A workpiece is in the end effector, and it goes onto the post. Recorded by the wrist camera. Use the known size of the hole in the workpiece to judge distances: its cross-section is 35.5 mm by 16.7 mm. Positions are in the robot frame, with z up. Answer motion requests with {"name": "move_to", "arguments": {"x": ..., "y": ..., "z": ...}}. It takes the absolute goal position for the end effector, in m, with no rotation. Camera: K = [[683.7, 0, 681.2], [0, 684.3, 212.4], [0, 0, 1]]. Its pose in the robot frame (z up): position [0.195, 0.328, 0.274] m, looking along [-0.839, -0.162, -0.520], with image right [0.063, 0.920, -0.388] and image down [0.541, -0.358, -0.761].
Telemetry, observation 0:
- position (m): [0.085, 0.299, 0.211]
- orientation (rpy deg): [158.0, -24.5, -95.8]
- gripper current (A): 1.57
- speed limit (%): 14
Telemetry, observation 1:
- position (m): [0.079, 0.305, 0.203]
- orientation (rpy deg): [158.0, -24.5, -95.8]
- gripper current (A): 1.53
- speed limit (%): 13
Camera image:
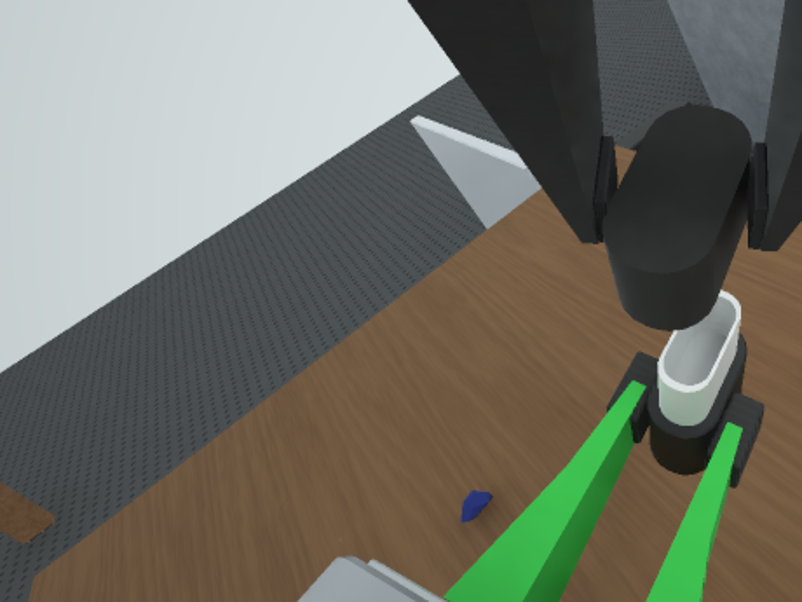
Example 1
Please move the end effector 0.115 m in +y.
{"name": "move_to", "arguments": {"x": 0.079, "y": 0.420, "z": 0.203}}
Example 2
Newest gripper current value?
1.53 A
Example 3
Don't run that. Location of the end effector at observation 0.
[0.085, 0.299, 0.211]
